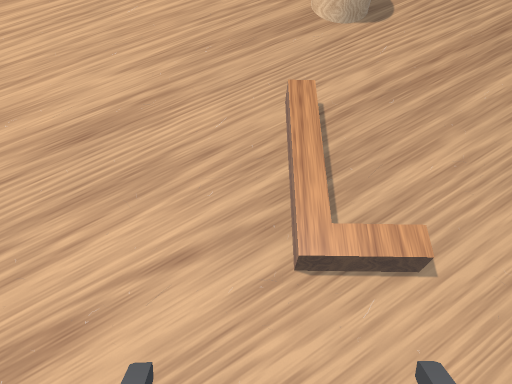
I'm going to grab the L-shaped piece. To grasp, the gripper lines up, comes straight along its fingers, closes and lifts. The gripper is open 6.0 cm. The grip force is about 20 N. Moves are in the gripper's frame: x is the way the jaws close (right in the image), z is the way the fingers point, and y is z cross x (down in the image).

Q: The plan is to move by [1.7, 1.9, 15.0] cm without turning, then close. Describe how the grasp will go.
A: A finger hits the L-shaped piece on the way in.

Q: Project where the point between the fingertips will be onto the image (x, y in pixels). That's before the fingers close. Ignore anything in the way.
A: [287, 213]

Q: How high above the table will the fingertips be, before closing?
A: -0.1 cm

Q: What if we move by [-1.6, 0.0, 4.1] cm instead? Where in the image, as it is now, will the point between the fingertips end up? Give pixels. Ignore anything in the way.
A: [225, 276]

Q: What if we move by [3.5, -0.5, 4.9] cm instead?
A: [373, 253]

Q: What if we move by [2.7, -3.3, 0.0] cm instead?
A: [421, 236]

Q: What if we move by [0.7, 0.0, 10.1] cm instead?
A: [279, 213]

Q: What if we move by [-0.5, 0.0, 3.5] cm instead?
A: [260, 287]

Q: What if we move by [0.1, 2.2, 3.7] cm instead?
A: [275, 341]

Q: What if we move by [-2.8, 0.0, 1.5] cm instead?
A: [172, 327]
